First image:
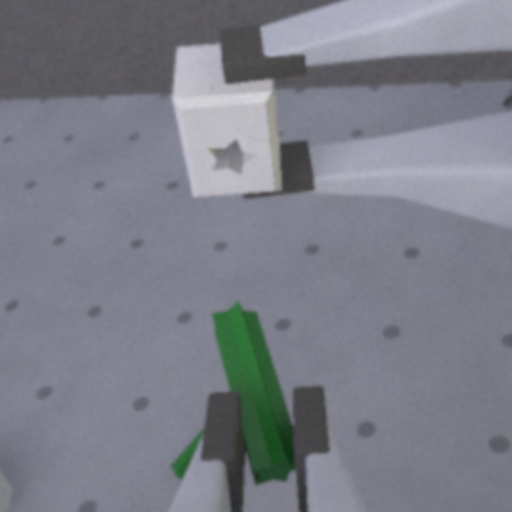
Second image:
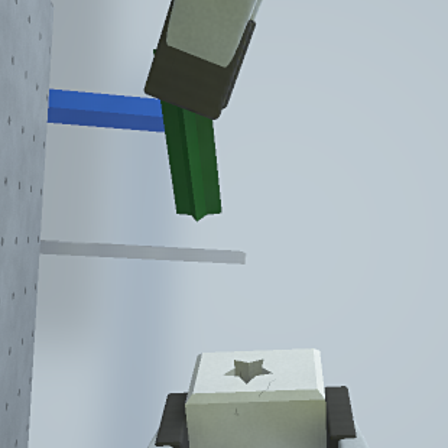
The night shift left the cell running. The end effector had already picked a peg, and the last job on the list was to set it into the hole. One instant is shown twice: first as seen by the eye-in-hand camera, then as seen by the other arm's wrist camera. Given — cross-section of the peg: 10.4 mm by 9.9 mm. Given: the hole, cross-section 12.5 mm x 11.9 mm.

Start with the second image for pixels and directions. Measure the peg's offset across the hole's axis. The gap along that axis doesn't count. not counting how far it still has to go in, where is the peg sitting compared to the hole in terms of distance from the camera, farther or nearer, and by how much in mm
farther, 1 mm

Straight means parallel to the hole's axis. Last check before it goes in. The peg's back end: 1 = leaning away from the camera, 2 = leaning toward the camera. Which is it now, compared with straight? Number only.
2

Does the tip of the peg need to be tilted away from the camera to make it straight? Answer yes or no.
no

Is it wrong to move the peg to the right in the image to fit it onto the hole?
No
